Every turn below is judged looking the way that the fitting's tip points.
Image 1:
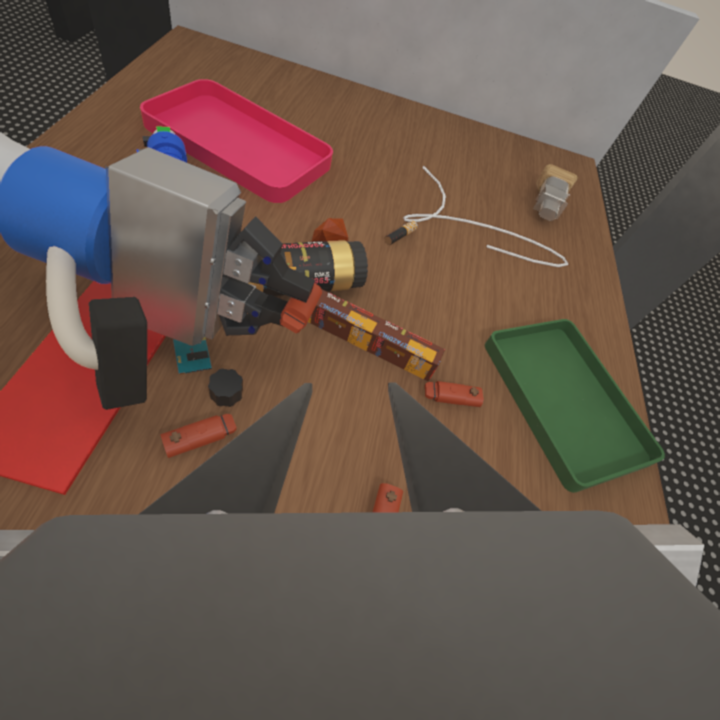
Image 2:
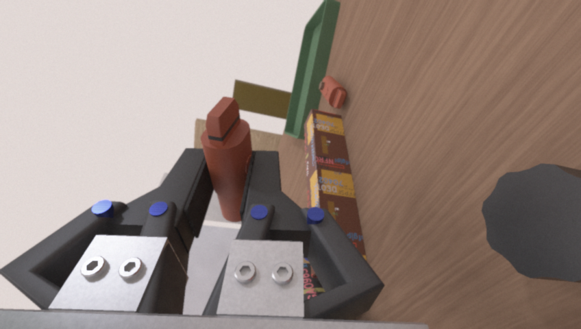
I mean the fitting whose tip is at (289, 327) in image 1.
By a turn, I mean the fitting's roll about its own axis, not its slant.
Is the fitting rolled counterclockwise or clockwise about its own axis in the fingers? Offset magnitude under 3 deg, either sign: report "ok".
counterclockwise

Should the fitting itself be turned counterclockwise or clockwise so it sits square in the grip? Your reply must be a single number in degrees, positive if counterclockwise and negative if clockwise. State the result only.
-13
